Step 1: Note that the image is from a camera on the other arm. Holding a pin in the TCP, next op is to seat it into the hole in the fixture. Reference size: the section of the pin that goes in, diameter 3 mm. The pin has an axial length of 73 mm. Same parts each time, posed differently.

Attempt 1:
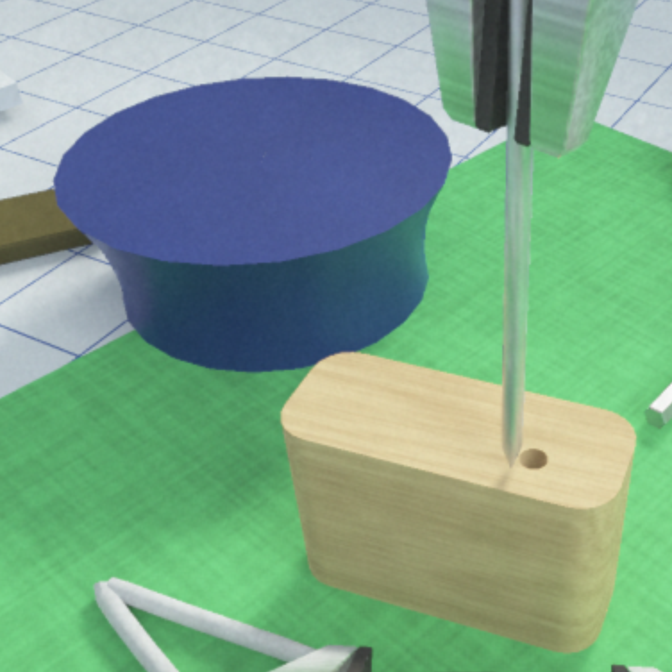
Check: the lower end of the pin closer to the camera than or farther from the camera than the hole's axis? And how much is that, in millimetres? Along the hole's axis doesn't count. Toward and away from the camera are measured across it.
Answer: closer, 2 mm
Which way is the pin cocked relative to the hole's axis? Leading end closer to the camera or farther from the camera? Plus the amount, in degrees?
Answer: 0 degrees

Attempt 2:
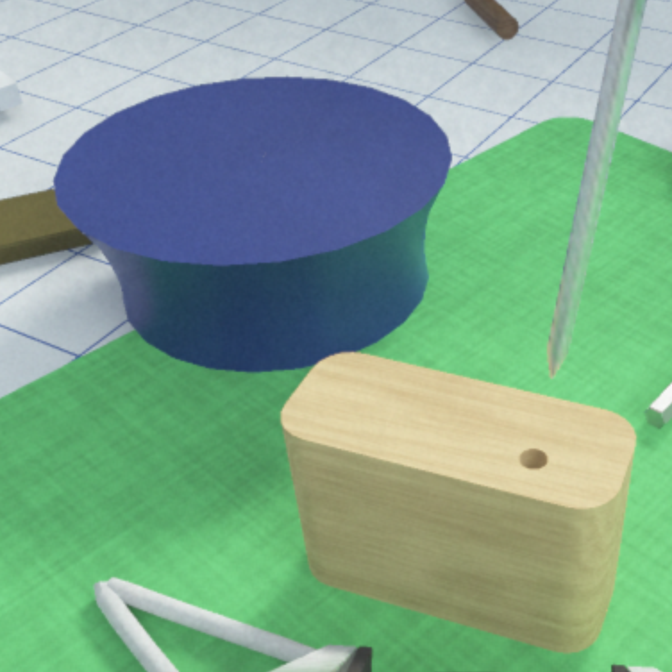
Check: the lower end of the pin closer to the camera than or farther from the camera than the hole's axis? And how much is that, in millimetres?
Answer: farther, 3 mm
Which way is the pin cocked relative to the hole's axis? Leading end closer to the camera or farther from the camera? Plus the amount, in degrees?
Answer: closer, 7 degrees
